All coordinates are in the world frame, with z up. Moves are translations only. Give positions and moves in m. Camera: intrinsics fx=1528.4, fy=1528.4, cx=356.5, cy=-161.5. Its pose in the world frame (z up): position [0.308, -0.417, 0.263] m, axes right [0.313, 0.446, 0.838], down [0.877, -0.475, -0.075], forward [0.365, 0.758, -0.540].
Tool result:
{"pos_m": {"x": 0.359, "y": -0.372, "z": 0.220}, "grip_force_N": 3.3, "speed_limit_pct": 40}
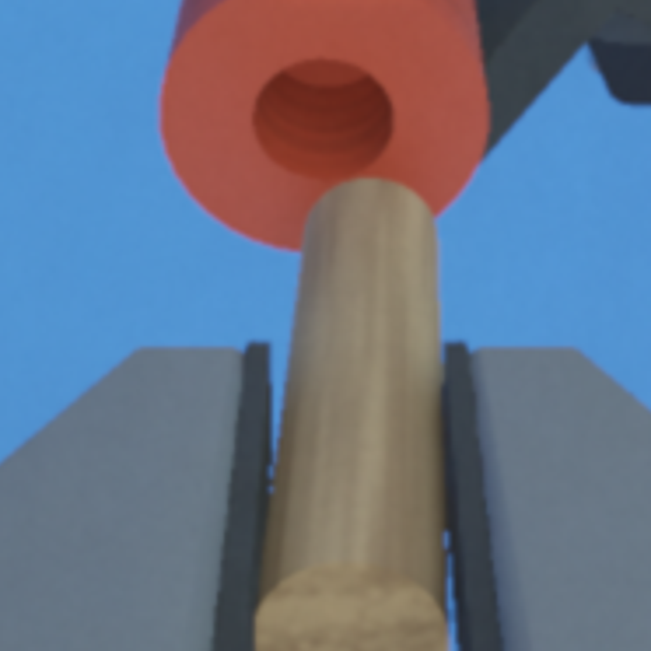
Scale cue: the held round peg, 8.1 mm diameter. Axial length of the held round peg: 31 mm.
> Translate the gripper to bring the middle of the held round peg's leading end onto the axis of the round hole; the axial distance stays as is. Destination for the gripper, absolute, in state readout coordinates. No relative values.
{"x": 0.352, "y": -0.372, "z": 0.219}
